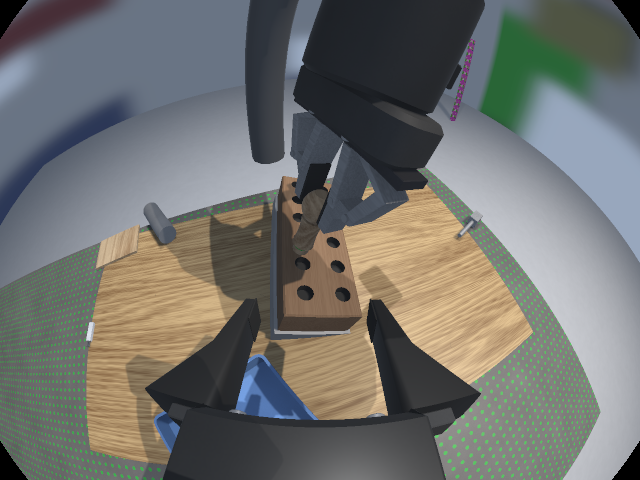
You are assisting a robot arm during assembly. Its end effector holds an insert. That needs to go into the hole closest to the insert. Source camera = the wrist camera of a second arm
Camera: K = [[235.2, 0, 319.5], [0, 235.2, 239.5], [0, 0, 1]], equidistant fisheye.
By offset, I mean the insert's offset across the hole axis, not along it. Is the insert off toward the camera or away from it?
away
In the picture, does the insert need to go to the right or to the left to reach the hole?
It needs to go to the right.
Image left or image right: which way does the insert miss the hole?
Image left
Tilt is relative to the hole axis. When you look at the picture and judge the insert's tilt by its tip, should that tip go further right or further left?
The tip should go further right.
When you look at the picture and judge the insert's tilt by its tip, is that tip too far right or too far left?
The tip is too far left.
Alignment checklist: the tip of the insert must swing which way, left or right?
right
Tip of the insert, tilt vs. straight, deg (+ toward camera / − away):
6°
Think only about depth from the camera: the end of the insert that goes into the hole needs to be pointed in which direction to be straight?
Away from the camera
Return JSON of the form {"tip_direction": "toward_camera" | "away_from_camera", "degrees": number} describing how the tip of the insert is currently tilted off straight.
{"tip_direction": "toward_camera", "degrees": 6}
